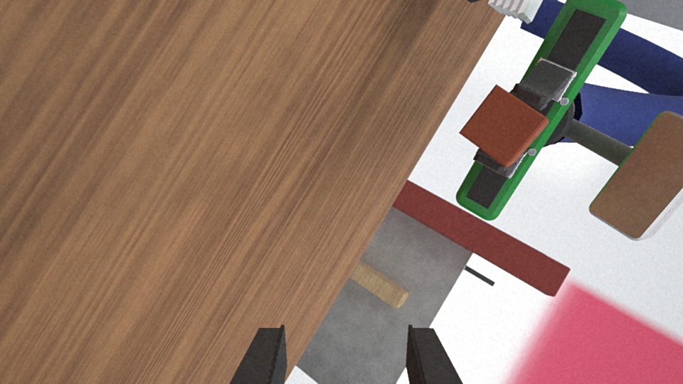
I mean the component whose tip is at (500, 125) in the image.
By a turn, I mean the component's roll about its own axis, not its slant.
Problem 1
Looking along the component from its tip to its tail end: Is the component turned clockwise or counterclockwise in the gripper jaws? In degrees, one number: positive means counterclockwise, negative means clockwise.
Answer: -8
